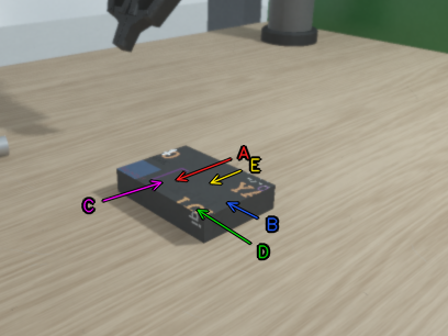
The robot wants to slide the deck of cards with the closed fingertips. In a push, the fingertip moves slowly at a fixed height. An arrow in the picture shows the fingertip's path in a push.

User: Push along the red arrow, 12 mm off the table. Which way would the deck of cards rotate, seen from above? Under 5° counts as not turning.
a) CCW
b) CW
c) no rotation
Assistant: a

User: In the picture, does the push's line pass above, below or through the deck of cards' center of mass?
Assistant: Above it

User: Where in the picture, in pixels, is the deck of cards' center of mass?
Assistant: [193, 188]

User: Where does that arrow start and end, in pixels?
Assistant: From [230, 159] to [177, 179]
